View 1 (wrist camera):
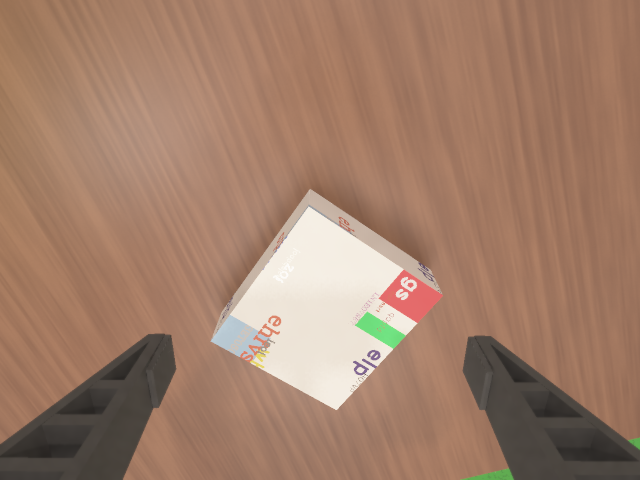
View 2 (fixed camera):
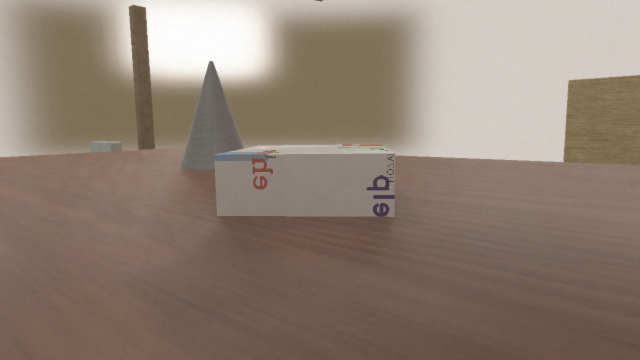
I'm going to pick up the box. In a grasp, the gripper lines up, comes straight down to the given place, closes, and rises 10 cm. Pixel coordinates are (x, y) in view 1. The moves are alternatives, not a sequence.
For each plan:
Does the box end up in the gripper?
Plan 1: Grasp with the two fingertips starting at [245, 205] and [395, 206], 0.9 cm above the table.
No.
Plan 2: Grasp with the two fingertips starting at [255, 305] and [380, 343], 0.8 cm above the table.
No.
